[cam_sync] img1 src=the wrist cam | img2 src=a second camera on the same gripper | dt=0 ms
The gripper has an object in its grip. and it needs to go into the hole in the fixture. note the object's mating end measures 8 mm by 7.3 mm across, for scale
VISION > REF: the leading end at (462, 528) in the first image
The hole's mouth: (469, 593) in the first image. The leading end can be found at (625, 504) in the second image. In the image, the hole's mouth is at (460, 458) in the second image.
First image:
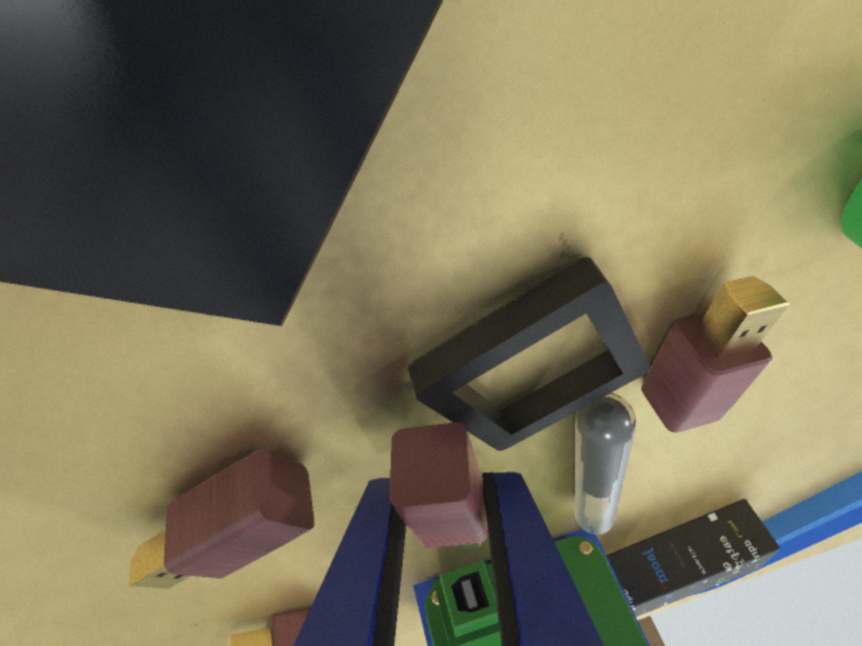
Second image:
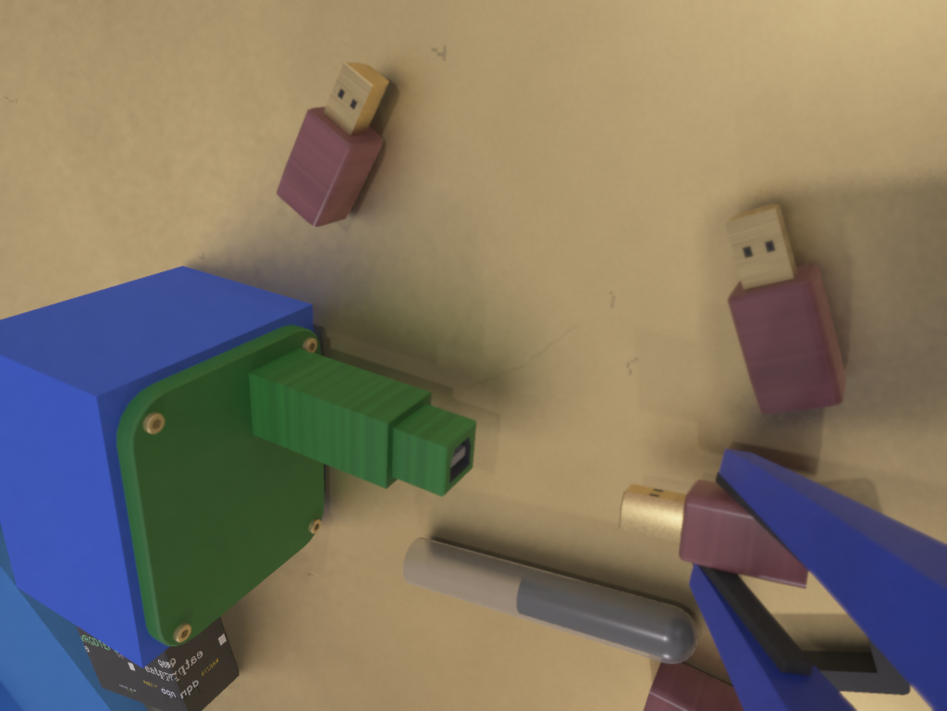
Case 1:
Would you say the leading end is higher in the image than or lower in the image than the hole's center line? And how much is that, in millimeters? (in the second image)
higher, 2.7 mm

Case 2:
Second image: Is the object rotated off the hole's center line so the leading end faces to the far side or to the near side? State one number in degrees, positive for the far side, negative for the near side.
3

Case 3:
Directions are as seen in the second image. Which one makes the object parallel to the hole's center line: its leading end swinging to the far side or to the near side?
near side

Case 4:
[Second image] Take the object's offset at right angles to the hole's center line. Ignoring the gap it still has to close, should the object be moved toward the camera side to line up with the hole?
Yes

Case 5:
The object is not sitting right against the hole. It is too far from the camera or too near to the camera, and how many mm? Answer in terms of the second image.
Too far from the camera, by 4.3 mm.

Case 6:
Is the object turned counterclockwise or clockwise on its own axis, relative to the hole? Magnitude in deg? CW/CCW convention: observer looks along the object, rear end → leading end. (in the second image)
clockwise, 15°

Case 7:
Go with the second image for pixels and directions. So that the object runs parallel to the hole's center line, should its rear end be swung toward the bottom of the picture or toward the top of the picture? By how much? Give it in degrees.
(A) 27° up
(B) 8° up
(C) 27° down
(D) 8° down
D

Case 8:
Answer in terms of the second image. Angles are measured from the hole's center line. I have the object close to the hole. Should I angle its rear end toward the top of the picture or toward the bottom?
Bottom
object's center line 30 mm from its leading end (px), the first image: (433, 471)
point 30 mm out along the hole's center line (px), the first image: (468, 560)
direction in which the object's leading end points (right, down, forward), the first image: [0.20, 0.62, 0.76]
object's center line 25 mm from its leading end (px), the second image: (760, 533)
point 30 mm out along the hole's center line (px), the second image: (594, 508)
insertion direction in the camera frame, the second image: [-0.87, -0.26, 0.41]
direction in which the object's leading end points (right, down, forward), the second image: [-0.89, -0.12, 0.44]
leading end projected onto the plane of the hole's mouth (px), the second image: (472, 449)
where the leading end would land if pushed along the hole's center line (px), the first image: (464, 572)

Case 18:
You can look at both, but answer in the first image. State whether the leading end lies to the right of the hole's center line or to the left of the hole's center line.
left

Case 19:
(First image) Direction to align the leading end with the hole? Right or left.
right
